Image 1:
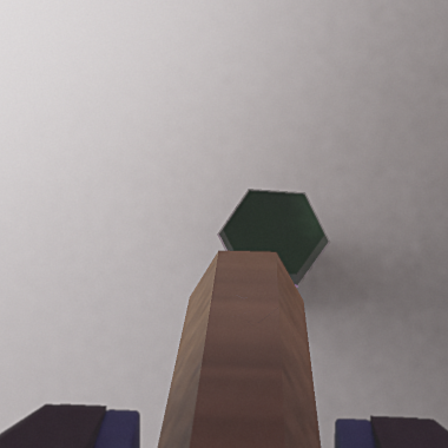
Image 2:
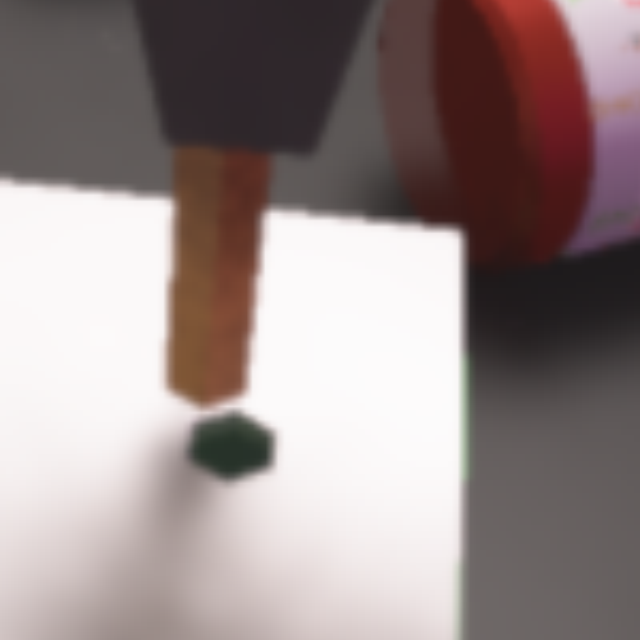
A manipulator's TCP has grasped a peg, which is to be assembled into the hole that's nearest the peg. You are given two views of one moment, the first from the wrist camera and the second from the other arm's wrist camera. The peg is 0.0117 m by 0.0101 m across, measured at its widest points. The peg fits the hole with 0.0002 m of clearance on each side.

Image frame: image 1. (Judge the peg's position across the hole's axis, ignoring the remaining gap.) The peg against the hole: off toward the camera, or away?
away
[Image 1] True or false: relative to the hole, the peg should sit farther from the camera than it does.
False
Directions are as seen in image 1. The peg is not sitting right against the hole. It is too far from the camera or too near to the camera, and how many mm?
Too far from the camera, by 4 mm.
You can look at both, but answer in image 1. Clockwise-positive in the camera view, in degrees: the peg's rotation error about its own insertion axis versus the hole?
-2.5°
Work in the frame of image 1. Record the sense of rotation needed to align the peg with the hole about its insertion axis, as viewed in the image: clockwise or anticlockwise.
clockwise
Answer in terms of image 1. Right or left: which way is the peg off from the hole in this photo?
It's off to the left.
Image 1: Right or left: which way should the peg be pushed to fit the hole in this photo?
It should be pushed to the right.
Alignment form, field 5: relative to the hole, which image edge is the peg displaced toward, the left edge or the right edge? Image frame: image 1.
Left edge
